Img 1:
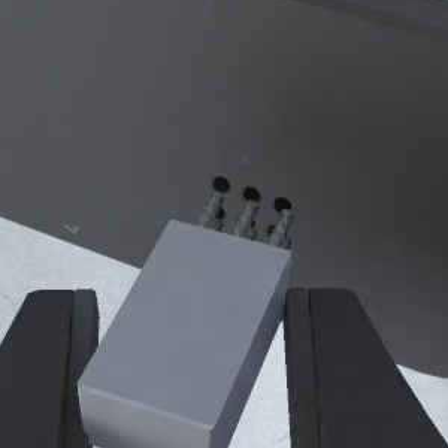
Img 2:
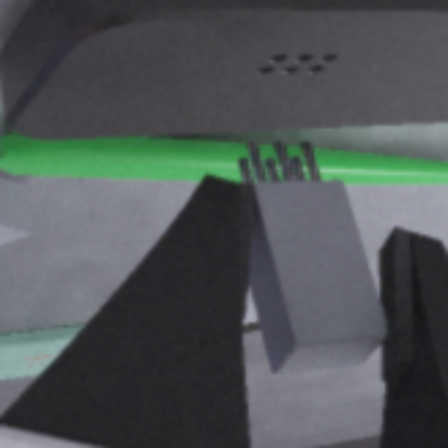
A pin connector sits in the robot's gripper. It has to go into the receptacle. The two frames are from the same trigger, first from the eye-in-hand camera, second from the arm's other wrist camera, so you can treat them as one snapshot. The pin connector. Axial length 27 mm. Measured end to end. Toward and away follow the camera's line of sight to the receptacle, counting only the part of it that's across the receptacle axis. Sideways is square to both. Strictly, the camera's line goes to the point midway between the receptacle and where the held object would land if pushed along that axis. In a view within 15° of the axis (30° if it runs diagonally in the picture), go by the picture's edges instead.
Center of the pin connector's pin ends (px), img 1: (251, 219)
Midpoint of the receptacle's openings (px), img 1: (248, 210)
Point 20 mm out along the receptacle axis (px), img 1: (173, 307)
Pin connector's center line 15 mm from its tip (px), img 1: (197, 330)
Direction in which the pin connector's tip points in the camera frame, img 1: [0.36, -0.67, 0.65]
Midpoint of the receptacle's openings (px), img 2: (297, 64)
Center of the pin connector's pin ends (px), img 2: (274, 151)
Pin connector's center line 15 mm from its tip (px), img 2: (304, 261)
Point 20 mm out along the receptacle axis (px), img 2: (332, 222)
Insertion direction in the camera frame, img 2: [-0.22, -0.94, 0.25]
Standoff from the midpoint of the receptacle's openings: 9 mm
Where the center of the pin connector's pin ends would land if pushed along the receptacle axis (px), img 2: (258, 80)
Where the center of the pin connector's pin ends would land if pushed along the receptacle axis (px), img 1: (281, 178)

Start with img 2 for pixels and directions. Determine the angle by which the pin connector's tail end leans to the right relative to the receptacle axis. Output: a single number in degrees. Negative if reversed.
+3

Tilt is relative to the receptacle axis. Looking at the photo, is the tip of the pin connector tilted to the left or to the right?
To the left.

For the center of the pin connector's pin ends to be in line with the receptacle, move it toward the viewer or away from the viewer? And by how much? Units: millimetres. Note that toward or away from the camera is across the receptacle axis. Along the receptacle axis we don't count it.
3 mm toward

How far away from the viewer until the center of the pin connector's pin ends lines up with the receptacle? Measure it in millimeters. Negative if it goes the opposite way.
-3

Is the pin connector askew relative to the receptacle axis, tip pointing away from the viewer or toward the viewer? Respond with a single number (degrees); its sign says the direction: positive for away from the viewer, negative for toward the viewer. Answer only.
+13

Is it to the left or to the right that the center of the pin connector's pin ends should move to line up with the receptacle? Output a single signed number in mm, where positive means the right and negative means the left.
+5

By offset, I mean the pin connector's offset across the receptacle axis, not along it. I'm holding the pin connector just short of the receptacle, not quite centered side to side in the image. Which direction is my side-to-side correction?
Rightward.

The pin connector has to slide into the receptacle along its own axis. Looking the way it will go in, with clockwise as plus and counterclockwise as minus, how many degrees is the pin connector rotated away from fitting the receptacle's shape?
-3°
